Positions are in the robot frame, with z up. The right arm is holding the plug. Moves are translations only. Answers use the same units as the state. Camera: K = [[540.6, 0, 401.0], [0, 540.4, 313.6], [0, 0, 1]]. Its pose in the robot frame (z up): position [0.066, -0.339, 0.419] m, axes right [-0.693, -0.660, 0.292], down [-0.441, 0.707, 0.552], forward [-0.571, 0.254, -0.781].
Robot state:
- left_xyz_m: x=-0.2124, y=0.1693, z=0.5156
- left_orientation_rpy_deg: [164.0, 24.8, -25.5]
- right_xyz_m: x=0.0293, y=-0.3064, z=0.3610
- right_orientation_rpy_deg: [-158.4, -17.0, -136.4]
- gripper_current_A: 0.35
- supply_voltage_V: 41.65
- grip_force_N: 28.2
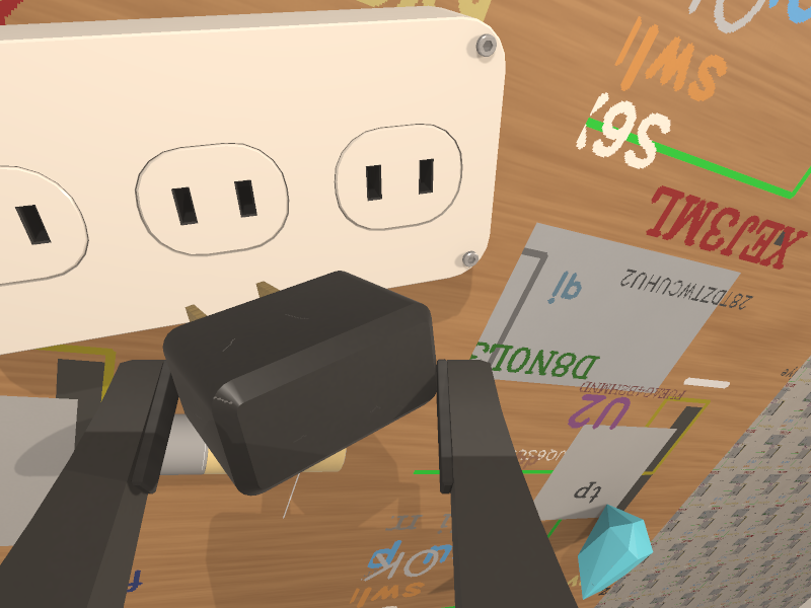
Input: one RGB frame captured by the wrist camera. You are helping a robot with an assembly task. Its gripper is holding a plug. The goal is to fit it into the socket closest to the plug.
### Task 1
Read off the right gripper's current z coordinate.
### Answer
0.3610
